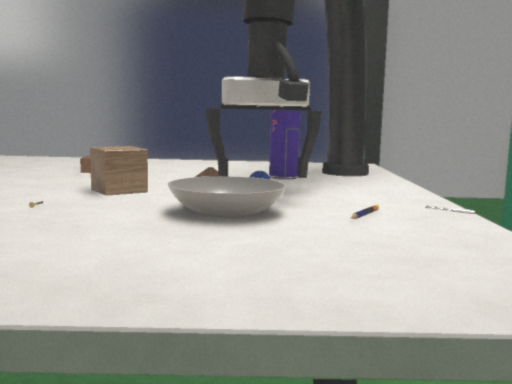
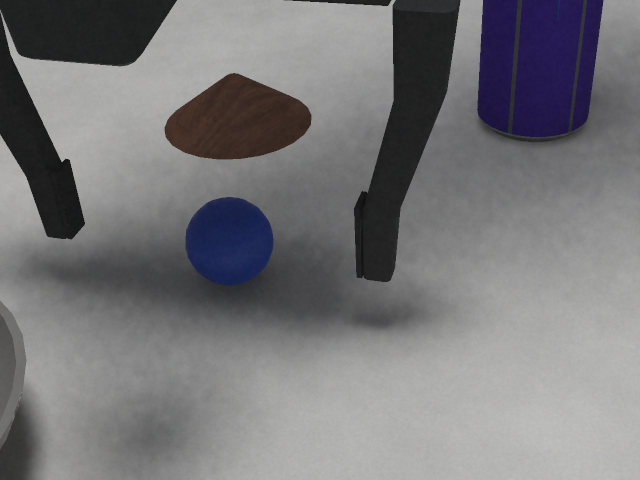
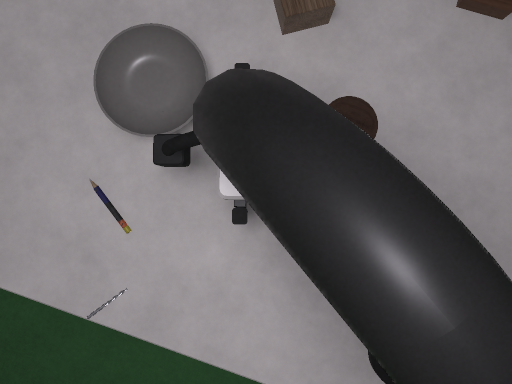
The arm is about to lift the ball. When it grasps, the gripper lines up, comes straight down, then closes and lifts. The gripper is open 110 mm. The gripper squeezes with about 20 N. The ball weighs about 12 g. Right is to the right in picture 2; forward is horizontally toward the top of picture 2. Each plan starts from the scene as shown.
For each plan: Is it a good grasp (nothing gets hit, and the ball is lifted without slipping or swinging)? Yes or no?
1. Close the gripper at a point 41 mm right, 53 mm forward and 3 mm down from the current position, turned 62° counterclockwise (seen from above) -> No
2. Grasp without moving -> No
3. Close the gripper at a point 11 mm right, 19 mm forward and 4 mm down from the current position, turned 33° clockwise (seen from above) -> Yes
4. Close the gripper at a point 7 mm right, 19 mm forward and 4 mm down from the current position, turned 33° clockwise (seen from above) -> Yes
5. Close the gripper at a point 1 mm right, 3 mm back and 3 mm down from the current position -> No
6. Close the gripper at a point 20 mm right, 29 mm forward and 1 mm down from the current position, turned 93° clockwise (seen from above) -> No
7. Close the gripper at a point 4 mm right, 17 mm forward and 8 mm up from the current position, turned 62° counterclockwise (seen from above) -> No
